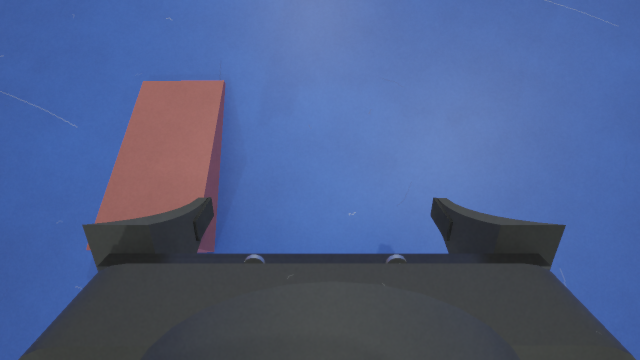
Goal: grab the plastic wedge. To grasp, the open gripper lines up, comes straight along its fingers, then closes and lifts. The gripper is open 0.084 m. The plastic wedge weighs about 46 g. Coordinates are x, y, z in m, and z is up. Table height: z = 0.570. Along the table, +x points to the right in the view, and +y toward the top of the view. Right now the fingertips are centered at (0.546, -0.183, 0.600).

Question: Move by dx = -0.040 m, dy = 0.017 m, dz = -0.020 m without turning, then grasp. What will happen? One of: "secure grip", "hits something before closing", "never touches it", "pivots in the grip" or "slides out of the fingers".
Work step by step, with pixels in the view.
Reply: Open fingertips: (141, 177) and (325, 177)
Their height above the table: 0.010 m
Way in: a finger hits the plastic wedge at (123, 201).
Answer: hits something before closing
